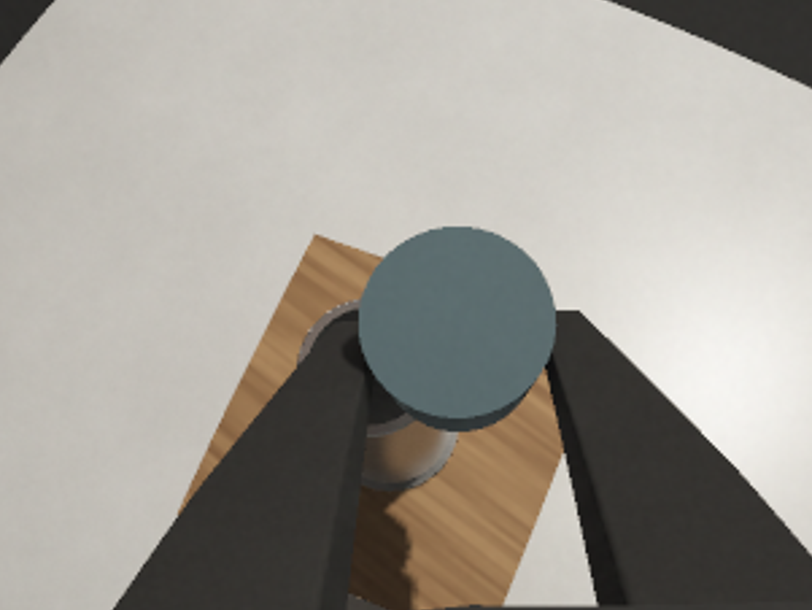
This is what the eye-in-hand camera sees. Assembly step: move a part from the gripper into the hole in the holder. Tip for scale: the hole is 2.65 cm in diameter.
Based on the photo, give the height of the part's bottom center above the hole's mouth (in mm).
14 mm
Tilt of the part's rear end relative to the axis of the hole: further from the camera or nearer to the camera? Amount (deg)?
nearer, 8 degrees
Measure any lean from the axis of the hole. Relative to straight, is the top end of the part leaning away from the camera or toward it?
It leans 8 degrees toward the camera.
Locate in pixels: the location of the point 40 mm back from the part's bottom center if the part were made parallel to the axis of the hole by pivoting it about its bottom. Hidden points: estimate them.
[453, 290]
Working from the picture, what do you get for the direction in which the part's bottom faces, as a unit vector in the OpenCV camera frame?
[0.01, 0.14, 0.99]
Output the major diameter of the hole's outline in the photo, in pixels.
126 px
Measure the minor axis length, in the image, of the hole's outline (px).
117 px
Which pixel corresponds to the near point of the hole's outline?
[381, 423]
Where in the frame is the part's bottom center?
[460, 379]
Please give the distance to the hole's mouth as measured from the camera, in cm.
17.9 cm
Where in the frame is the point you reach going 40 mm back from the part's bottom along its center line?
[457, 329]
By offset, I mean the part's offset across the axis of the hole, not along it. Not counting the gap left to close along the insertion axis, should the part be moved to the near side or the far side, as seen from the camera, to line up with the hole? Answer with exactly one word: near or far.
far
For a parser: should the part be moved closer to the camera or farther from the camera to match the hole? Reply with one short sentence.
It should be moved farther from the camera.
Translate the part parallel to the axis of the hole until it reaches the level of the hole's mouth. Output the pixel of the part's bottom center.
[461, 401]
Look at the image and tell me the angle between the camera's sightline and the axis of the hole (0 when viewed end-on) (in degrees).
21 degrees
